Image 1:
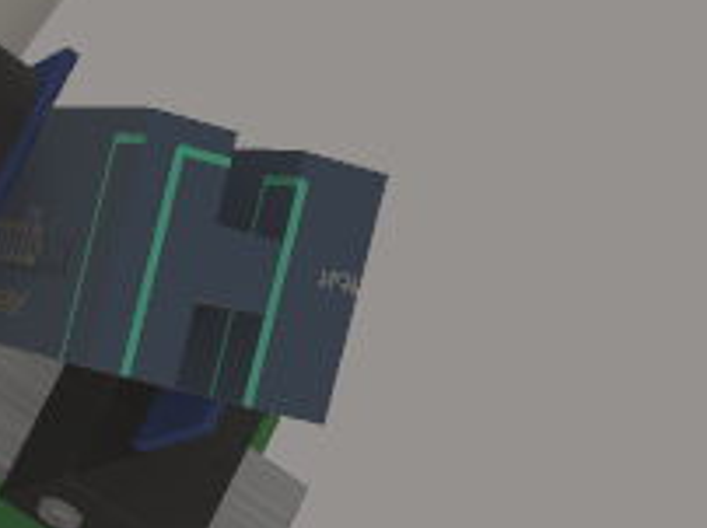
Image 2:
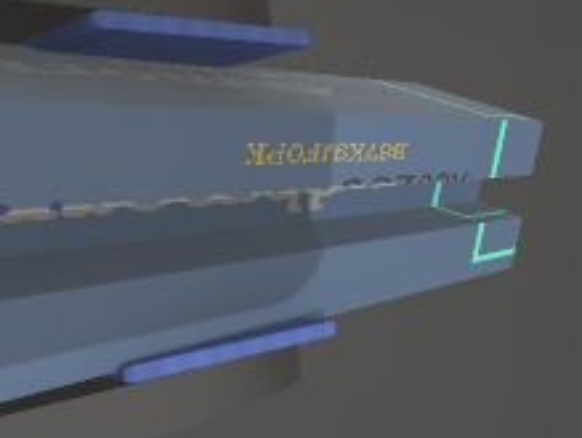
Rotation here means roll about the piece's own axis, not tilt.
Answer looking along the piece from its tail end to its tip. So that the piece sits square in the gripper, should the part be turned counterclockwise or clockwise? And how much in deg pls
counterclockwise, 19°
